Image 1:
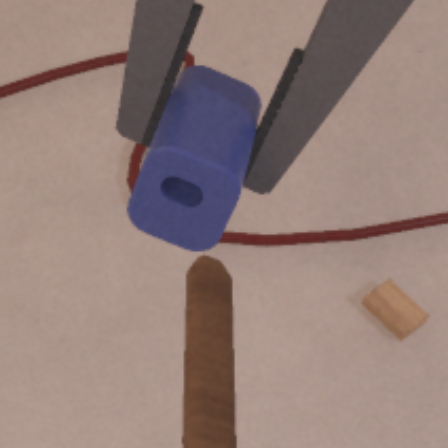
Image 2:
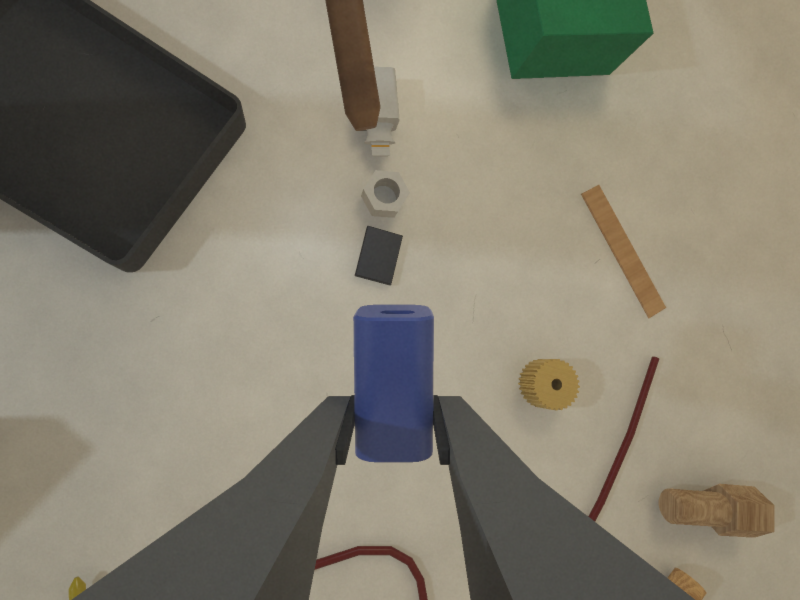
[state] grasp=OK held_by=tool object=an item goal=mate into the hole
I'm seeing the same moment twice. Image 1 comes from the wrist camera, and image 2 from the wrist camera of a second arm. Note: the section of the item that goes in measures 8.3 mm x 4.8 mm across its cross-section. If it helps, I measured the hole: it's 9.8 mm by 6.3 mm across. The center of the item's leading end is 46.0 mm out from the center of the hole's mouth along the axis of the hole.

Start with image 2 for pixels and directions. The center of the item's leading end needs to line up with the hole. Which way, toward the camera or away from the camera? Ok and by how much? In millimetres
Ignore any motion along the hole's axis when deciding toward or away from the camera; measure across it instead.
18.7 mm away
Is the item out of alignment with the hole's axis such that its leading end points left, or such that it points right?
Right
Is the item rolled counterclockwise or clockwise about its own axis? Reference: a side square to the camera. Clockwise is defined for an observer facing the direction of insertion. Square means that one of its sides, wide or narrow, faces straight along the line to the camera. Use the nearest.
Clockwise
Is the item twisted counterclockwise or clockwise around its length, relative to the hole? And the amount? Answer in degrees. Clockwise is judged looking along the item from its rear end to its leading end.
4° clockwise
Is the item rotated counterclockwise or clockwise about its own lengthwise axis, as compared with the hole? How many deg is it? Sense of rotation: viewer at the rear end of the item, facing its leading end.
4° clockwise
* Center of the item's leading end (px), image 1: [209, 263]
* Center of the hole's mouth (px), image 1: [181, 192]
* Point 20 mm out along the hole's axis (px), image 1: [164, 243]
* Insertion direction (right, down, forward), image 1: [0.13, -0.66, 0.74]
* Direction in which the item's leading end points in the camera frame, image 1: [-0.03, -0.71, 0.70]
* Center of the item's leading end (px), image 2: [365, 128]
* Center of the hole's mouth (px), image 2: [397, 312]
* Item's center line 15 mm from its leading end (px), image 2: [354, 60]
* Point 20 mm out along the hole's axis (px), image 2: [397, 240]
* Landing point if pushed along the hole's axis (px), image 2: [367, 325]
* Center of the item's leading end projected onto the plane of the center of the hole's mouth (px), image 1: [243, 135]
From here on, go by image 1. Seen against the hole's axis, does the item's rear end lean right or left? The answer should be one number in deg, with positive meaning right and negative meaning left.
+9
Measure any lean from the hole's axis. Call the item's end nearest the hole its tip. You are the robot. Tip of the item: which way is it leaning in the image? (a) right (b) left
b
